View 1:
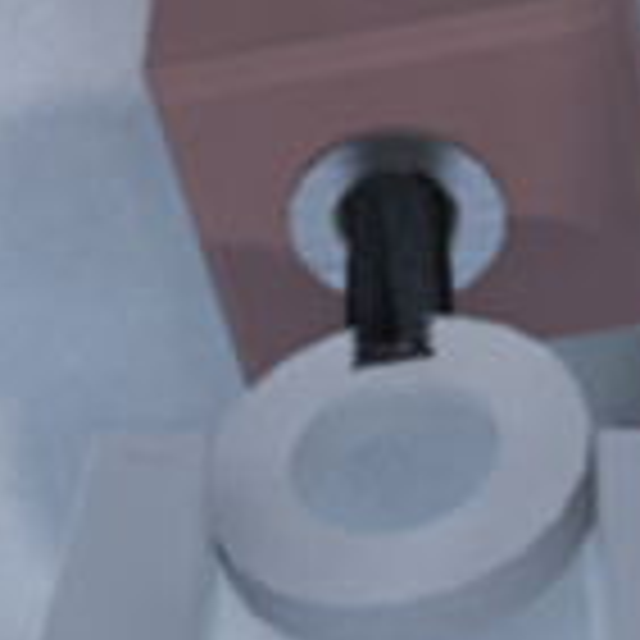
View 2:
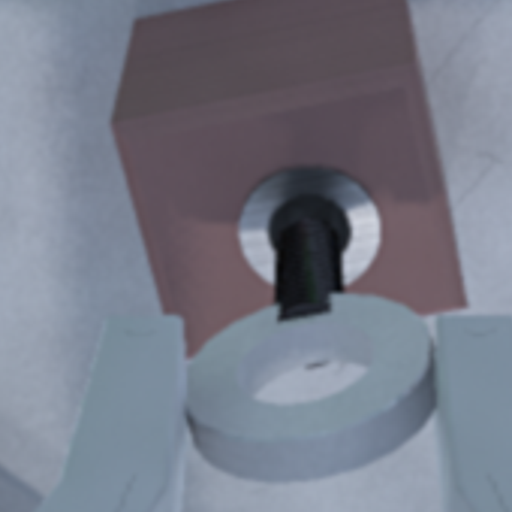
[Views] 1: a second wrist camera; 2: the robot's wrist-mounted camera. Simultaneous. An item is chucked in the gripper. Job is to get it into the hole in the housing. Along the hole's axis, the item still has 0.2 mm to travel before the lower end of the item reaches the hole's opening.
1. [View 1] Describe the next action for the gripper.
Shift the item 1.8 mm further from the camera. Then guide it straight in.
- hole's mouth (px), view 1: (396, 221)
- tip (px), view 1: (398, 204)
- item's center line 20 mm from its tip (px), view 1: (400, 389)
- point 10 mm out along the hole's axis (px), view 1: (397, 310)
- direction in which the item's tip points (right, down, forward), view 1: [0.03, -0.56, 0.83]
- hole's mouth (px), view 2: (309, 231)
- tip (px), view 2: (308, 245)
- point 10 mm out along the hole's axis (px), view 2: (310, 274)
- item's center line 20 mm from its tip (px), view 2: (309, 337)
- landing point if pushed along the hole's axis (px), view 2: (308, 245)
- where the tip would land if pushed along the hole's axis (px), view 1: (398, 203)
